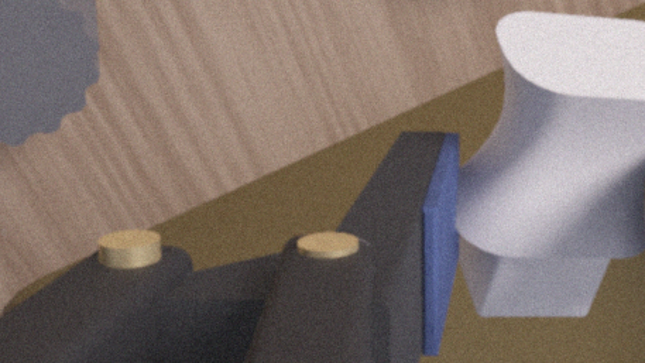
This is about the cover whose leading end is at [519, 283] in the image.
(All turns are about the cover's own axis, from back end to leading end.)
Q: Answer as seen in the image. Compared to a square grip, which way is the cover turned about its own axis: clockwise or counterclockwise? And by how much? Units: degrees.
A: 19 deg counterclockwise

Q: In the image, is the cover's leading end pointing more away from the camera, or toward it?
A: away

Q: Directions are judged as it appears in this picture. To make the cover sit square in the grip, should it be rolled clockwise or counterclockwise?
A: clockwise

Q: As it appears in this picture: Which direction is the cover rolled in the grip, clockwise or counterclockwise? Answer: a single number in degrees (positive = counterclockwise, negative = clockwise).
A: 19

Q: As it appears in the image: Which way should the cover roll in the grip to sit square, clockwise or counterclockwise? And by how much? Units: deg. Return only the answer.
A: 19 deg clockwise
